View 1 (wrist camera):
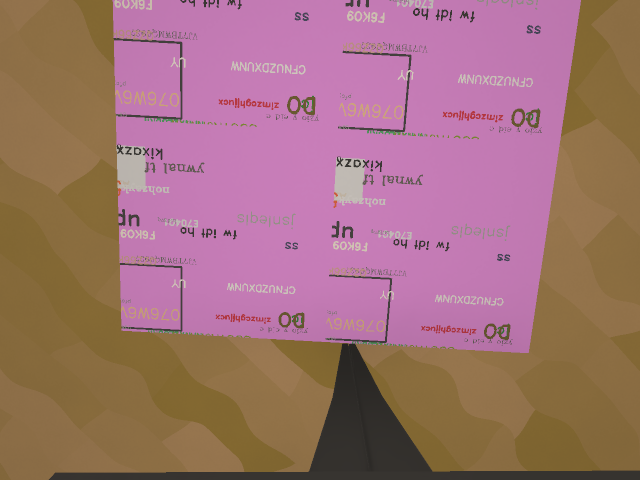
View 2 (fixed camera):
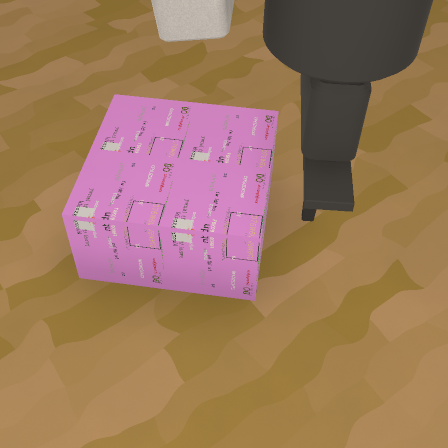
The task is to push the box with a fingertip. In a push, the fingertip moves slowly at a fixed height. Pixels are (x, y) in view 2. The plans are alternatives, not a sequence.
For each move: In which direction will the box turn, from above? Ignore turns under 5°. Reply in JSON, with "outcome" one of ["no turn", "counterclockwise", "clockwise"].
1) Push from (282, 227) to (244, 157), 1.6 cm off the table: {"outcome": "counterclockwise"}
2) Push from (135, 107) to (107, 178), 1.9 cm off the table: {"outcome": "counterclockwise"}
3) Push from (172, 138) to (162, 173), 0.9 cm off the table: {"outcome": "counterclockwise"}
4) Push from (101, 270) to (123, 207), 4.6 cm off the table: {"outcome": "clockwise"}
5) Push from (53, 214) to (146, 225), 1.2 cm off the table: {"outcome": "counterclockwise"}
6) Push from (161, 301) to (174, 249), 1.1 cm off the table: {"outcome": "no turn"}
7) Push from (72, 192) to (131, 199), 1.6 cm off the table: {"outcome": "no turn"}
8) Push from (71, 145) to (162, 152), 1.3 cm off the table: {"outcome": "clockwise"}
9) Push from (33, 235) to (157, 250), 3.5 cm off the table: {"outcome": "counterclockwise"}
